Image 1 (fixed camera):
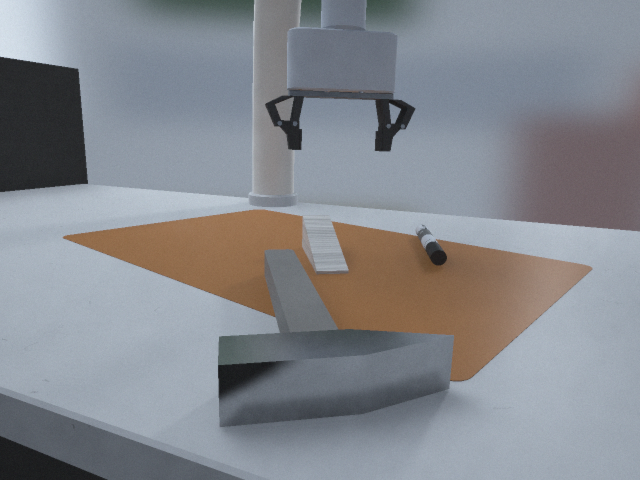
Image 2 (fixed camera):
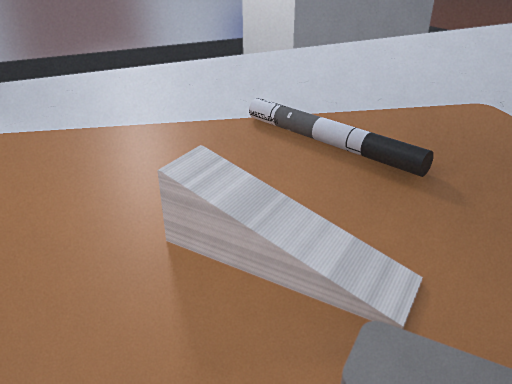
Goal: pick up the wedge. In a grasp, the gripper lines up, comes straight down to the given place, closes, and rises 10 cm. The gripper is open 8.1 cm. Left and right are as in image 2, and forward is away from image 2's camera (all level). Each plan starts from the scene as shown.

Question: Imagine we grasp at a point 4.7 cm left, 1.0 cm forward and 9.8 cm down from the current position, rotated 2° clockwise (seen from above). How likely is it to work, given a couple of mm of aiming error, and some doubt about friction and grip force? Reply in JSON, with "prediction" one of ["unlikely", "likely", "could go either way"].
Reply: {"prediction": "unlikely"}

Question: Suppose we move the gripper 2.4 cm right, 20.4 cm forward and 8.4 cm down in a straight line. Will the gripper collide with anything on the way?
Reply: No.

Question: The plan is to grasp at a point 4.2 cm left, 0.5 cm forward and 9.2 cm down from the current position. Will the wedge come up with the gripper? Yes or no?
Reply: Yes

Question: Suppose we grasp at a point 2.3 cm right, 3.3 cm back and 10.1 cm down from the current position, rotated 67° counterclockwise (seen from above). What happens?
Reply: A finger hits the wedge on the way in.

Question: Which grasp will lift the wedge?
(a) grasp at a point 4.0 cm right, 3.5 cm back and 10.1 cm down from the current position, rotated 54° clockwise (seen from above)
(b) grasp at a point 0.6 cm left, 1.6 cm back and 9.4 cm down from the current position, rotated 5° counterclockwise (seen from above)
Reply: (b)

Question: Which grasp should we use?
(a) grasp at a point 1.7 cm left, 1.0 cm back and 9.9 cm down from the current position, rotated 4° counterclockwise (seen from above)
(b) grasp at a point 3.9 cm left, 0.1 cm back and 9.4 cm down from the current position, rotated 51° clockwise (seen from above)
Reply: (a)

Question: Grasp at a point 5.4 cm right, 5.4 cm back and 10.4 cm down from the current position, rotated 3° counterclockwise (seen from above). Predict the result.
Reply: A finger hits the hammer on the way in.
